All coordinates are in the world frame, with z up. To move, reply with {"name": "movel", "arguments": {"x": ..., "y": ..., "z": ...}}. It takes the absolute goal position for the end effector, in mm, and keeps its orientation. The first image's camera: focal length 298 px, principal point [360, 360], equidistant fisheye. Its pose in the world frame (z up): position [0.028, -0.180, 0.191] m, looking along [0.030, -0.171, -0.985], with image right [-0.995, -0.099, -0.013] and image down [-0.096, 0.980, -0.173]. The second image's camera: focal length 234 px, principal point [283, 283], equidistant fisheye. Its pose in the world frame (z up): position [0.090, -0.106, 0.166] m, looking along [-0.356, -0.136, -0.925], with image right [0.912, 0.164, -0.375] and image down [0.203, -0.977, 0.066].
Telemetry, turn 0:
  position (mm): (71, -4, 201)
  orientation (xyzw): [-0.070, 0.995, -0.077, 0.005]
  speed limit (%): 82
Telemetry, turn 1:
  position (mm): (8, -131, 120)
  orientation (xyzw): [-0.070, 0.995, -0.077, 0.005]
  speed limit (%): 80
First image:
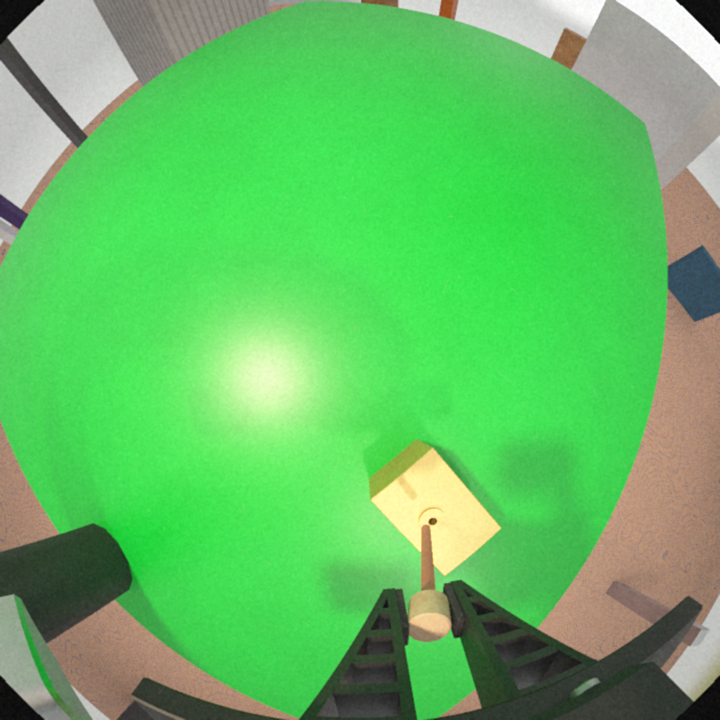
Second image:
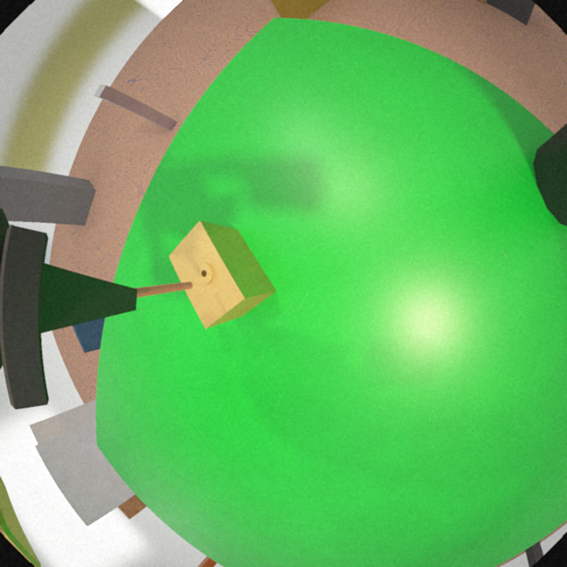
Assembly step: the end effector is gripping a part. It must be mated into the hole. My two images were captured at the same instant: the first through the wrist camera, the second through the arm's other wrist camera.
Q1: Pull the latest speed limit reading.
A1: 80%
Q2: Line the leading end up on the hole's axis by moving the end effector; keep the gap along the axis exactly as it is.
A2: {"name": "movel", "arguments": {"x": 0, "y": -126, "z": 120}}
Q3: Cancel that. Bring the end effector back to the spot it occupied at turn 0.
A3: {"name": "movel", "arguments": {"x": 71, "y": -4, "z": 201}}
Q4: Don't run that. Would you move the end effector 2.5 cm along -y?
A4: {"name": "movel", "arguments": {"x": 8, "y": -156, "z": 120}}
